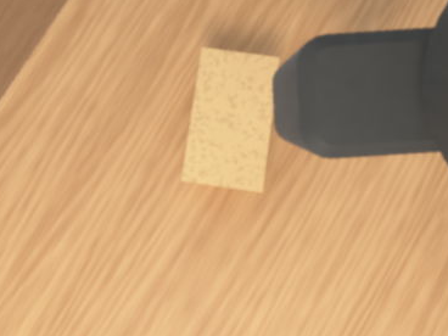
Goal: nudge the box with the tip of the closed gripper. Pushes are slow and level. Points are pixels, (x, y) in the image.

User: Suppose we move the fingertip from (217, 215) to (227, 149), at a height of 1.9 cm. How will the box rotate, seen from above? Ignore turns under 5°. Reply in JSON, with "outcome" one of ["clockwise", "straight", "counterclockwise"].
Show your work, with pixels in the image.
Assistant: In the image, it goes mostly up.
The center of mass is at (231, 121).
The push's line passes through the center of mass.
Pushing up, through the center of mass, slides it with almost no turn.
Answer: {"outcome": "straight"}
